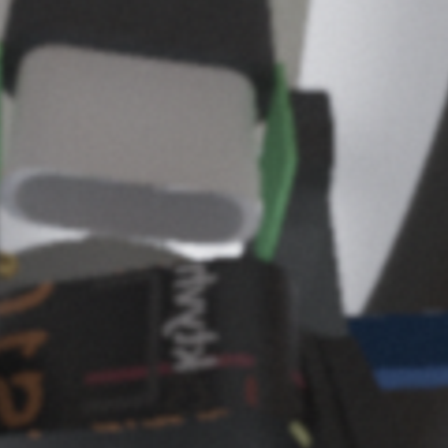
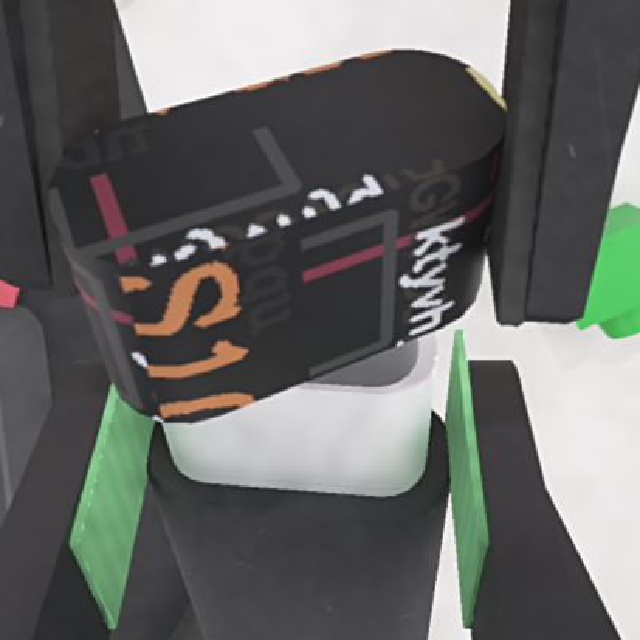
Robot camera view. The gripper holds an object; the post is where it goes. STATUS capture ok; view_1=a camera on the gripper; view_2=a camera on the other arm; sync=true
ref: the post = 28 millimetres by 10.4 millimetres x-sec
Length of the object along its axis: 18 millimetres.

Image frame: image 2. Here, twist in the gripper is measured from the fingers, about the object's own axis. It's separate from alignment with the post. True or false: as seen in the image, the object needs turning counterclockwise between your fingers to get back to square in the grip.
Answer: False
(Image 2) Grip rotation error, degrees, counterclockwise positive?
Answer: +29.9°
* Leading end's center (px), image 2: (301, 305)
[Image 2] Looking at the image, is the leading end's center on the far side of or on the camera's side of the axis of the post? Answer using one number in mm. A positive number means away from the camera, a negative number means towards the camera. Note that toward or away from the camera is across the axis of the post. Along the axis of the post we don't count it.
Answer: -4
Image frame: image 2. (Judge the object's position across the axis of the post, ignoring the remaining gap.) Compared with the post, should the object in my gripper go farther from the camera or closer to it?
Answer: It should go farther from the camera.
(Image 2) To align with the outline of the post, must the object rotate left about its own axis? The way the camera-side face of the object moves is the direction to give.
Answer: Yes
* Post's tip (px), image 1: (129, 211)
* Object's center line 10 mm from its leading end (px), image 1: (137, 387)
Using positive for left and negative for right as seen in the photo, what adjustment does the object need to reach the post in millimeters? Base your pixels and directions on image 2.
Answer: +1 mm
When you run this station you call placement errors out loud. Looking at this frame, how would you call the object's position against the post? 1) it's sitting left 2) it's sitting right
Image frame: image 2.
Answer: 2
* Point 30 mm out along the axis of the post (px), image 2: (263, 81)
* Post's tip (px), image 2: (288, 339)
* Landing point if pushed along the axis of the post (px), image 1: (144, 233)
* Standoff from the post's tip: 10 mm
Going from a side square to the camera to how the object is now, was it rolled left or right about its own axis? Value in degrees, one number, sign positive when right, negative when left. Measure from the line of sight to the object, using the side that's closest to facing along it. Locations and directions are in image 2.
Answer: 18.9
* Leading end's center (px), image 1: (141, 306)
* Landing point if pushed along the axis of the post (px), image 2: (306, 374)
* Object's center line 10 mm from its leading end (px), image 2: (295, 222)
